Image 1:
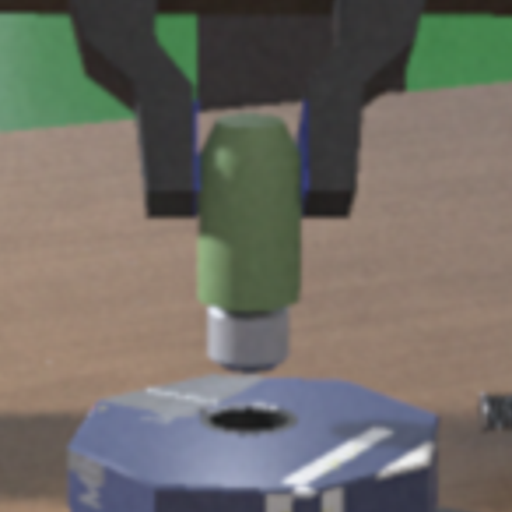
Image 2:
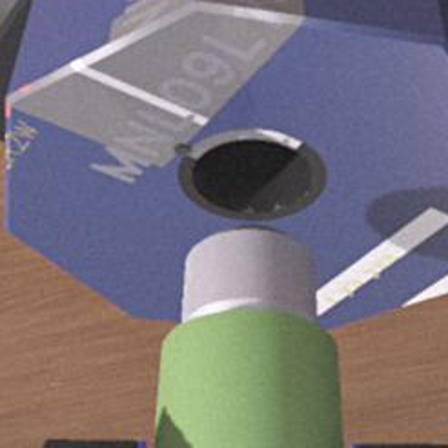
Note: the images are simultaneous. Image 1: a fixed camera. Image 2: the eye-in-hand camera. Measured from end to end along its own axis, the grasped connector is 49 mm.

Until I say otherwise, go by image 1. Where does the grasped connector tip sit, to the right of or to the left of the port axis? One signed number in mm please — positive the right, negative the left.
0.0

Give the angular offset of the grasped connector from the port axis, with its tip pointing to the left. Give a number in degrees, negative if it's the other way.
0
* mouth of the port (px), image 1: (248, 419)
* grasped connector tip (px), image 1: (248, 365)
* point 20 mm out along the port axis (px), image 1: (248, 323)
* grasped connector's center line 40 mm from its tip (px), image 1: (250, 167)
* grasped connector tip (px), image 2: (250, 249)
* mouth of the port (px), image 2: (252, 177)
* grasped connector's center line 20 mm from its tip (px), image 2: (249, 404)
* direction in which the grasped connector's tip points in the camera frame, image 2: [0.01, -0.68, 0.73]
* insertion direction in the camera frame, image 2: [0.02, -0.68, 0.73]
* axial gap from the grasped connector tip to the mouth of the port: 11.4 mm
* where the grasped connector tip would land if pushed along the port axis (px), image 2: (252, 177)
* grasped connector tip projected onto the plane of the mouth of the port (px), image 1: (248, 419)
